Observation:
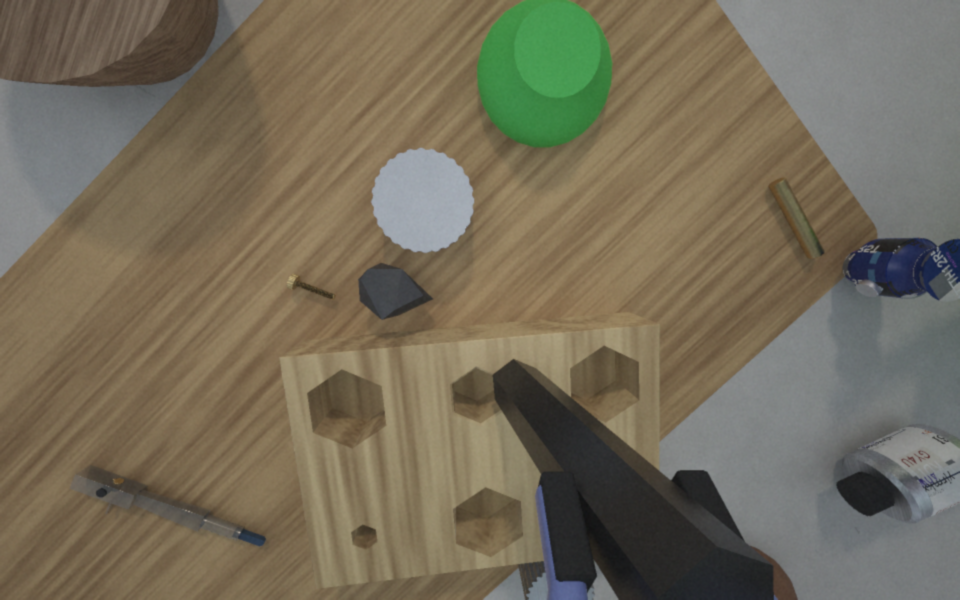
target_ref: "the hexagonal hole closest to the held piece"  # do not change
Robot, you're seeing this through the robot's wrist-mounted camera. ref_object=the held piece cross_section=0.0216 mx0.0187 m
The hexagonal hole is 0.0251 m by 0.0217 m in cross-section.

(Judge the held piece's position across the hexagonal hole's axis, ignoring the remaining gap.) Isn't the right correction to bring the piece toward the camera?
No
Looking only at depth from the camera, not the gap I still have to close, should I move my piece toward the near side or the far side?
Toward the far side.
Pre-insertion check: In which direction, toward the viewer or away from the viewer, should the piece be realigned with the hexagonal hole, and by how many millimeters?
Away from the viewer, 2.1 mm
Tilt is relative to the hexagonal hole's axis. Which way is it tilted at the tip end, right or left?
left
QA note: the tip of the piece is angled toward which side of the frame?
Left
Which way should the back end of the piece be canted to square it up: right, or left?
It should be canted left.
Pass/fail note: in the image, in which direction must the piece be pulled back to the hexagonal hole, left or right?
Left
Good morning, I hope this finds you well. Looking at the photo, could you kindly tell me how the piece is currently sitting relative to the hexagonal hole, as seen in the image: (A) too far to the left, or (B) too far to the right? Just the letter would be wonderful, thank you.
B
